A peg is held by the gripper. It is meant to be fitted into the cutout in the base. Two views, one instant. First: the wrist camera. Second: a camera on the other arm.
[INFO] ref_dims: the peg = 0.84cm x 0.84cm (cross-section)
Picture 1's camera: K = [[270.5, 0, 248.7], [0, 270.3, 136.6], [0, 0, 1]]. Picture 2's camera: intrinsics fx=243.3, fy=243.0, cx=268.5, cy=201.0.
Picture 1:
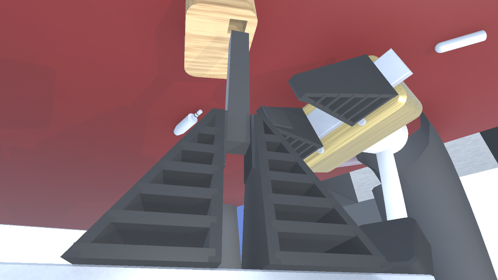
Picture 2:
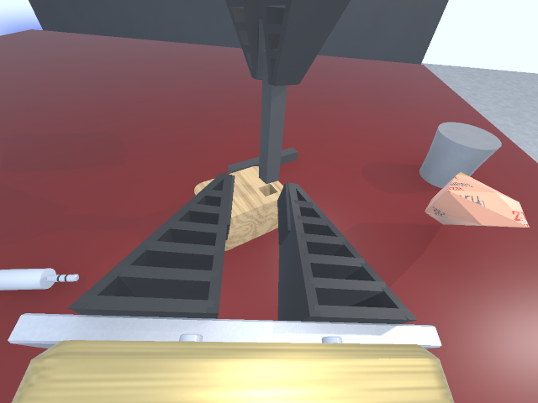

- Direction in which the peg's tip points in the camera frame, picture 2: [-0.06, 0.81, 0.58]
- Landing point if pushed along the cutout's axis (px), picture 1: (237, 27)
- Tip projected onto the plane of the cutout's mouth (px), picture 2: (267, 190)
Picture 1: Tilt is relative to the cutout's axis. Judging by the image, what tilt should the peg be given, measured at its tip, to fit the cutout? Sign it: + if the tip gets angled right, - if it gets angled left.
-5°
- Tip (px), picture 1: (238, 39)
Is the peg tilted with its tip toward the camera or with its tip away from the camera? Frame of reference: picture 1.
It's tilted 6° with its tip away from the camera.
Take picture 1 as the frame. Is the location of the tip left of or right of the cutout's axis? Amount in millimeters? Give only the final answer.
0.0 mm
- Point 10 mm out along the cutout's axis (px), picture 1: (238, 41)
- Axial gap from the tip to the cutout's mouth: 8.5 mm
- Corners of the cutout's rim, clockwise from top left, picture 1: (229, 18), (247, 20), (243, 35), (227, 33)
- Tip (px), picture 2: (268, 179)
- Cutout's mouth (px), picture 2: (267, 189)
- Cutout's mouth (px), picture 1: (237, 27)
